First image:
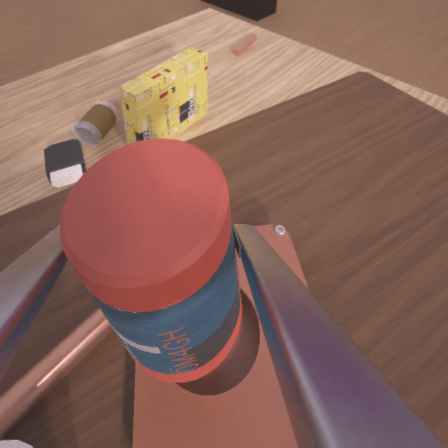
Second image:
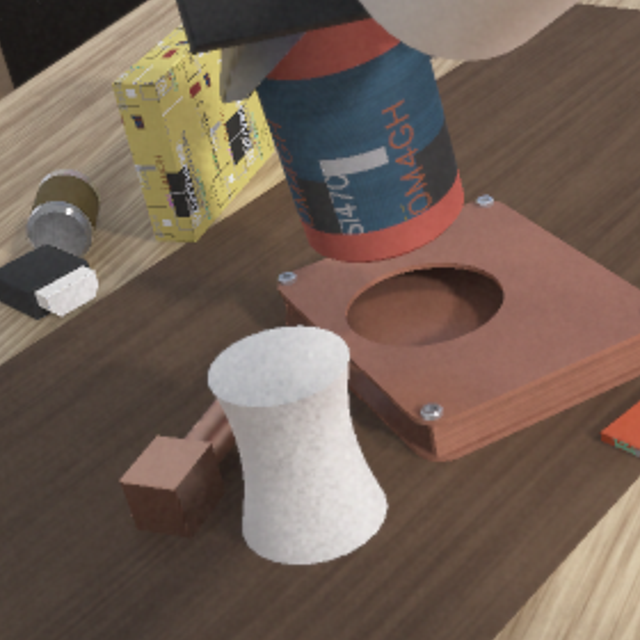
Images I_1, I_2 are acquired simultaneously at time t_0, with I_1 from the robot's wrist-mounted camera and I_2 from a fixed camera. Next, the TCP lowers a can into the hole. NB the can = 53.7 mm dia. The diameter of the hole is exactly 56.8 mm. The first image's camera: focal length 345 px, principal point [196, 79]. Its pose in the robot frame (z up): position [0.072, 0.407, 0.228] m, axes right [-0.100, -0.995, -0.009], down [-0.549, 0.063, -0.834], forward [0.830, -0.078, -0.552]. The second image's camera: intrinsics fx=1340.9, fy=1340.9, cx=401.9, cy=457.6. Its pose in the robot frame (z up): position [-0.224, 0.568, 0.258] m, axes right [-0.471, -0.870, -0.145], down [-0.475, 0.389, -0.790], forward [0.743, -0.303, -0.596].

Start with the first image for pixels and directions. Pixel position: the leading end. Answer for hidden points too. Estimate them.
[182, 307]
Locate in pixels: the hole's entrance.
[206, 325]
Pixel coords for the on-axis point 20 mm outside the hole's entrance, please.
[206, 308]
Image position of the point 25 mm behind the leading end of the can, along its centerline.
[173, 280]
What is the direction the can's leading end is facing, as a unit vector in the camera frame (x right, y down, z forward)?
[0.13, 0.81, 0.57]
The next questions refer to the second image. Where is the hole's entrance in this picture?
[424, 302]
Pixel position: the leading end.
[386, 219]
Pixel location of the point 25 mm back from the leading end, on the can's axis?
[366, 152]
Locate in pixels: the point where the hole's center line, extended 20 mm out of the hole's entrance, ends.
[416, 253]
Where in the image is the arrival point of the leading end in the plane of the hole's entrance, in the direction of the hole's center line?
[403, 322]
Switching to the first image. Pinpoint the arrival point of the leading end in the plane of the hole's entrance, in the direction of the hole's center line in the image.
[184, 344]
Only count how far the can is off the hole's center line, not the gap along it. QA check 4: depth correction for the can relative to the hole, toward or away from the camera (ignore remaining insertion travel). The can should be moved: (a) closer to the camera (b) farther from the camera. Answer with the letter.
b
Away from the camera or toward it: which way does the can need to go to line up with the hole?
away
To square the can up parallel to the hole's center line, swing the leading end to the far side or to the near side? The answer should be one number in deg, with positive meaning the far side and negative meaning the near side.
-1
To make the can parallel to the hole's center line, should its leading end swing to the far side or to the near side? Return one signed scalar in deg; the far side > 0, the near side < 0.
-1
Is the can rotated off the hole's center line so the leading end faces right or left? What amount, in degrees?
7° right
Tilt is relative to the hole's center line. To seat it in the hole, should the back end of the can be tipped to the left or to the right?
right
